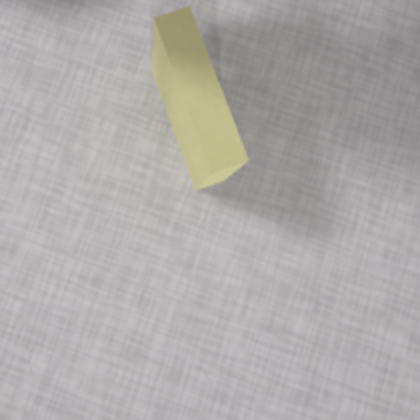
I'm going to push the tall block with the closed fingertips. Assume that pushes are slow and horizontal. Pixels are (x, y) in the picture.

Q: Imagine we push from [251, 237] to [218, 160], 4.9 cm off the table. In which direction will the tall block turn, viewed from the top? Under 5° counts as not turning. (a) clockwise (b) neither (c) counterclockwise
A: b
